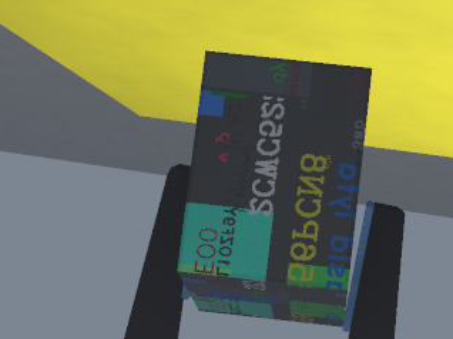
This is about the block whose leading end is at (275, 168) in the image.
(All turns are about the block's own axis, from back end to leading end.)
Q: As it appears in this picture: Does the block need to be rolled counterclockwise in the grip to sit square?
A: No
